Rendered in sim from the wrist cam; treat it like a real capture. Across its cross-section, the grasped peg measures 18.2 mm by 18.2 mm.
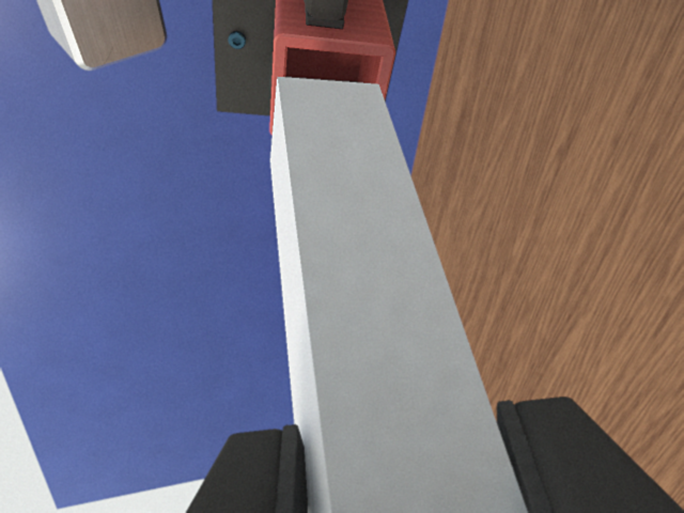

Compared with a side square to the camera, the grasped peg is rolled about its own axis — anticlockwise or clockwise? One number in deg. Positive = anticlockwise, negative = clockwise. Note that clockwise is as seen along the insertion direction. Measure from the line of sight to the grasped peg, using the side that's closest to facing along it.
-18

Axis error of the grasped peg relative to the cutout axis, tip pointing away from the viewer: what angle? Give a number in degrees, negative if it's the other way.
-1

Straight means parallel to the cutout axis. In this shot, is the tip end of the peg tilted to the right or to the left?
It's tilted to the left.

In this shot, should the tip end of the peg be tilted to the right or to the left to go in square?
It should be tilted to the right.

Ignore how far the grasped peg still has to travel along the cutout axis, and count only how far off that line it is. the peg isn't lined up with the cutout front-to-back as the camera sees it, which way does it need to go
back, away from the camera

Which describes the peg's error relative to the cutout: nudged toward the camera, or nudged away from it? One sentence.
It's nudged toward the camera.

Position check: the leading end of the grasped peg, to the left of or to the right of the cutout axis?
left

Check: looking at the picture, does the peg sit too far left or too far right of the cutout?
Too far left

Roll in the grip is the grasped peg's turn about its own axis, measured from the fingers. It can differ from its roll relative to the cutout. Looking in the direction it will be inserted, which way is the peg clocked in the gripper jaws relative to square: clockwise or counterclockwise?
Clockwise

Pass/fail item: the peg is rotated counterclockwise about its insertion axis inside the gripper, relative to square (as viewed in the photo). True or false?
False

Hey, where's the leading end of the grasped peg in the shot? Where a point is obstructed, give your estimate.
(321, 122)

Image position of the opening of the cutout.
(329, 95)

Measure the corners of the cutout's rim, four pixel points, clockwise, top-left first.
(287, 48), (381, 58), (365, 135), (282, 128)

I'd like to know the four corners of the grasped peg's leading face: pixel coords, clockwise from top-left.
(280, 78), (374, 85), (356, 159), (273, 156)

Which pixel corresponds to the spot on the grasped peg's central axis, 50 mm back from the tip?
(368, 352)

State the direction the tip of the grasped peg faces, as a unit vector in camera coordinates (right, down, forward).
[-0.15, -0.76, 0.64]

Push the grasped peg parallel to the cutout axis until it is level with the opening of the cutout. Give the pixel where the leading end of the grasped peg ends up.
(319, 87)
